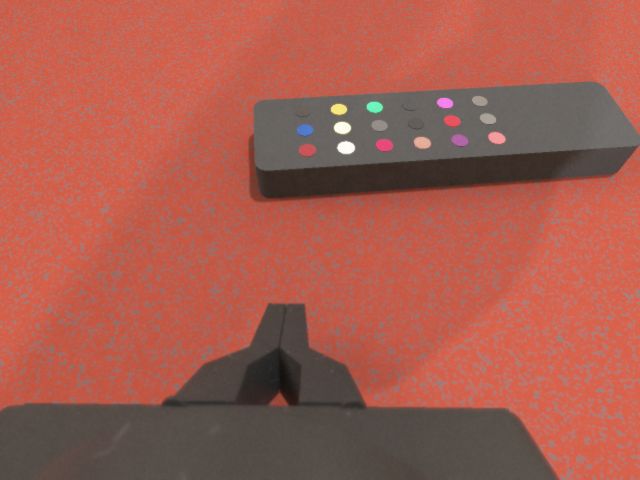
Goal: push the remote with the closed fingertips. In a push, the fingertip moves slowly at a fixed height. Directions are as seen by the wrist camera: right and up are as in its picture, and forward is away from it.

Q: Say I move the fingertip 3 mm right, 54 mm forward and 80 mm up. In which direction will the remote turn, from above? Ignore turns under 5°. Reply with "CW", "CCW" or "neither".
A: CW

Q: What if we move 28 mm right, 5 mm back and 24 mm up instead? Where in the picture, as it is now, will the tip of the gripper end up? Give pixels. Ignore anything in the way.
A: (374, 250)

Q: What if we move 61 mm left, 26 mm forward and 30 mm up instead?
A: (133, 233)

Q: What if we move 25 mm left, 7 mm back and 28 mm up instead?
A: (203, 236)

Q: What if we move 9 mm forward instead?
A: (288, 318)

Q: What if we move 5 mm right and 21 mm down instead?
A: (302, 388)
